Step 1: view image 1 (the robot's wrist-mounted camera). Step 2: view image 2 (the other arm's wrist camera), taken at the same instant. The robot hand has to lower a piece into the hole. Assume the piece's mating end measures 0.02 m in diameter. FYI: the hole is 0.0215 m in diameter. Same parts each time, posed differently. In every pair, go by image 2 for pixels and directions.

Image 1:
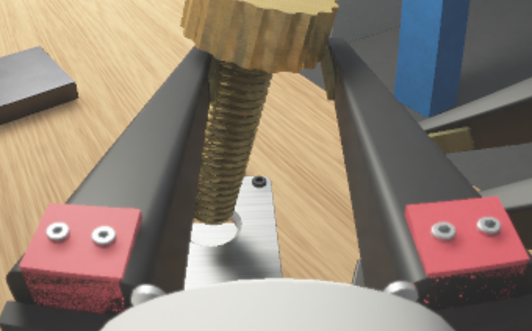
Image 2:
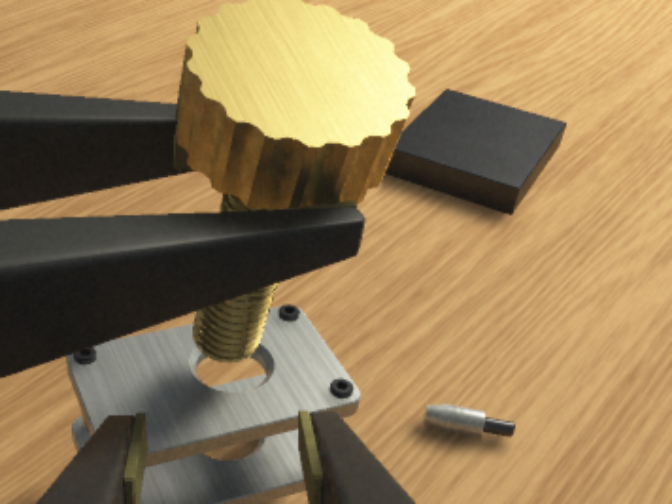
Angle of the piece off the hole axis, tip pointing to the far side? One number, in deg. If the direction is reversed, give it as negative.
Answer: 13
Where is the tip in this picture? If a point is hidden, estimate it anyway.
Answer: (225, 336)
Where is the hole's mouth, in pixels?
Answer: (231, 362)
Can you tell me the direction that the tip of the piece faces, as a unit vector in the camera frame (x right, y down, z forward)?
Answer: [-0.16, 0.59, 0.79]

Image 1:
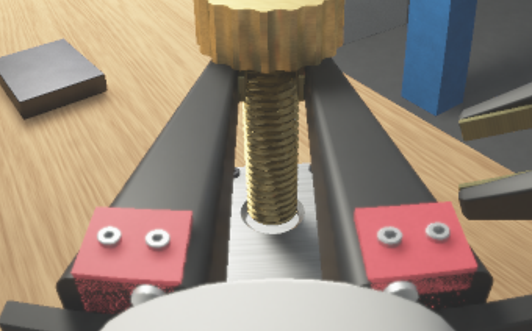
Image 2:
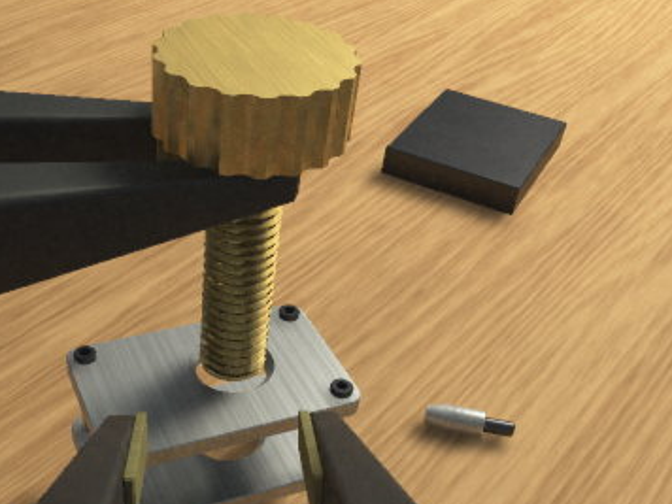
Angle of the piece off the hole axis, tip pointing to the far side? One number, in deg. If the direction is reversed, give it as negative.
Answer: 0
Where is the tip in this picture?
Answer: (231, 360)
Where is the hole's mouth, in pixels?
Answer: (231, 362)
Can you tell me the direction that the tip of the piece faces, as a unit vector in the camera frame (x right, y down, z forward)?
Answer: [-0.05, 0.76, 0.64]

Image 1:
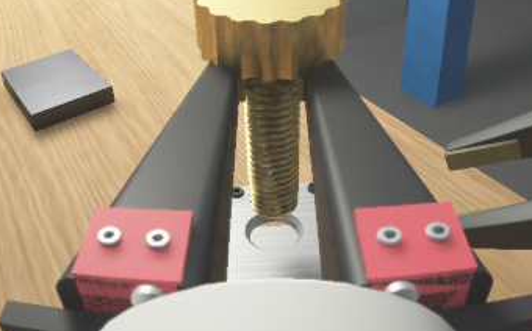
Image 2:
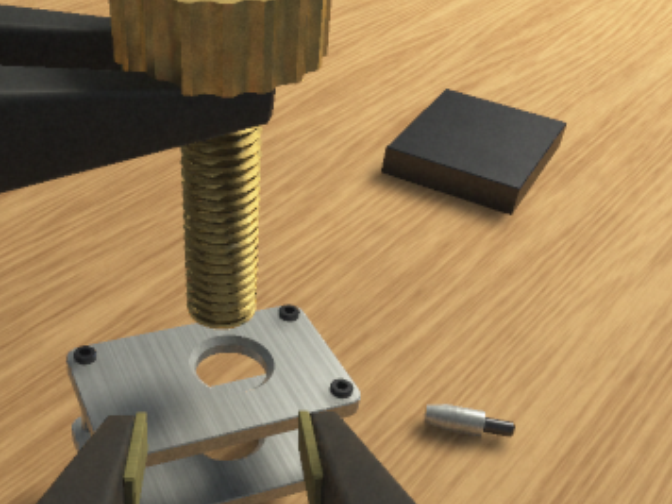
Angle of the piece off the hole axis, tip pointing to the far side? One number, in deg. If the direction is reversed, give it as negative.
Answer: 1
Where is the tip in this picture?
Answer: (221, 308)
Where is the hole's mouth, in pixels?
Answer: (231, 362)
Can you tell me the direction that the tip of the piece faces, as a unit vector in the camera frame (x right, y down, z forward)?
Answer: [0.00, 0.76, 0.65]

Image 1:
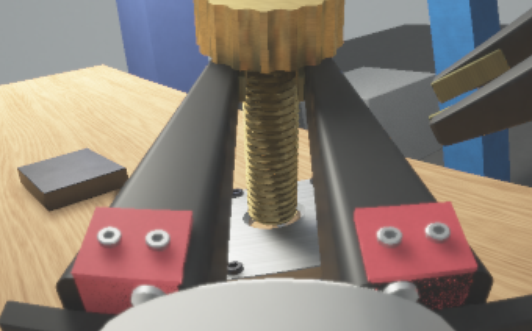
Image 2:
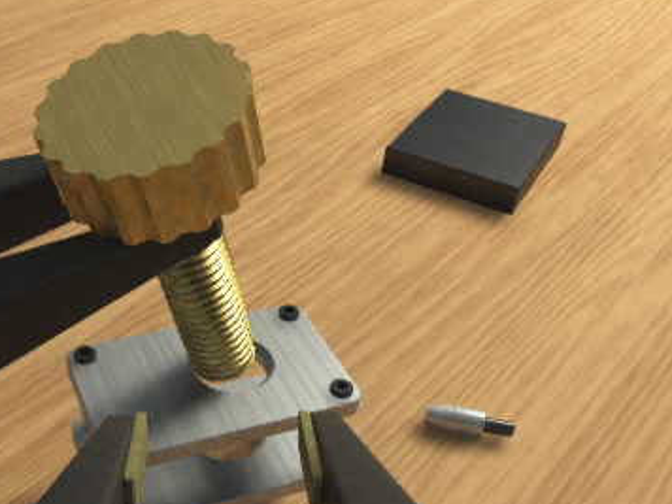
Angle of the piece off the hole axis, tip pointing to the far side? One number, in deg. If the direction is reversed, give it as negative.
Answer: 14
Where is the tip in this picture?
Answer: (223, 356)
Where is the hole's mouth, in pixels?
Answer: (231, 362)
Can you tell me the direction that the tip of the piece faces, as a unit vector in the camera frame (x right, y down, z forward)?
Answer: [0.19, 0.59, 0.78]
